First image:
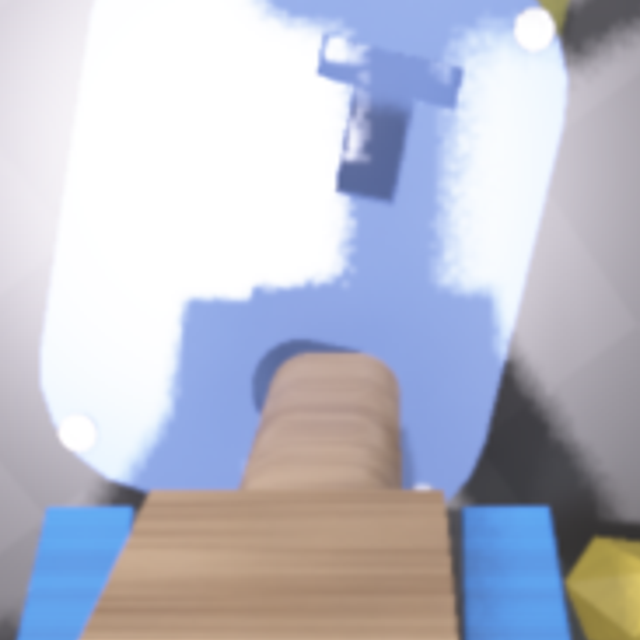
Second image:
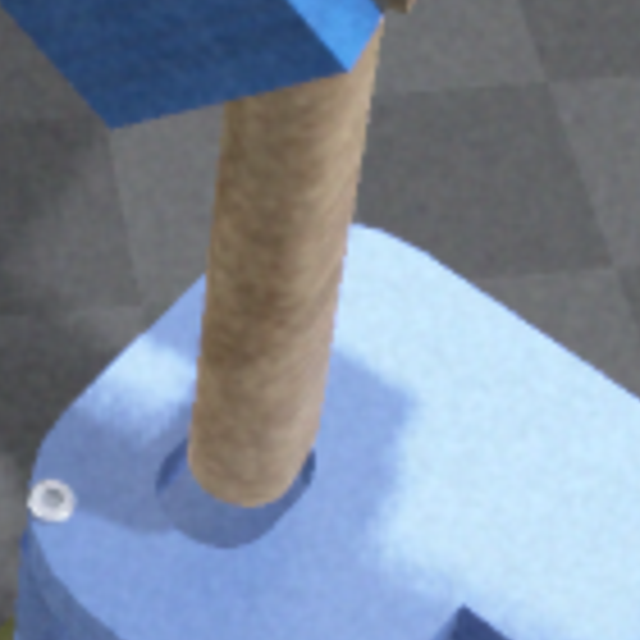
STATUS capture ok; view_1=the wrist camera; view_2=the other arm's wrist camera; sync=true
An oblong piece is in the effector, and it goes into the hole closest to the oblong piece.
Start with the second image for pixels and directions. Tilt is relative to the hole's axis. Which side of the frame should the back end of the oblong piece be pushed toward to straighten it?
Right
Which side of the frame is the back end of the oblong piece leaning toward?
Left
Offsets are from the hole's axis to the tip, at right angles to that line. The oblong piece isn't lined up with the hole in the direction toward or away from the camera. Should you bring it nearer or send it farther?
Farther
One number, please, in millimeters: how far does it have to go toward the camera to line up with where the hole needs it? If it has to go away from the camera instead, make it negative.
-1.9 mm
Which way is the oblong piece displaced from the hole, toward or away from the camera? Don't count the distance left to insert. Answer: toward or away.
toward
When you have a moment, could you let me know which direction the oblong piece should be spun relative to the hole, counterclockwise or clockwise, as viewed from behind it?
Clockwise
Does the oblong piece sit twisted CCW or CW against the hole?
It sits twisted 12.6° CCW.
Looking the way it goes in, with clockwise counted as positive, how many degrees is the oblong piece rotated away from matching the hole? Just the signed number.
-12.6
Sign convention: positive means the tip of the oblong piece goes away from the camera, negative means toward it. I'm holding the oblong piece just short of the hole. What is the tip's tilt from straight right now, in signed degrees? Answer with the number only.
-3.2
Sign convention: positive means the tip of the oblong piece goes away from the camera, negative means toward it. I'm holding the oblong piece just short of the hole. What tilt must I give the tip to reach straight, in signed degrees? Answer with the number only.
3.2
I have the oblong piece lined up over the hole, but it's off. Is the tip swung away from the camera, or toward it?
Toward the camera.
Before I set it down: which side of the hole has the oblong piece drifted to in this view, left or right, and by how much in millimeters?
Right, 1.0 millimeters
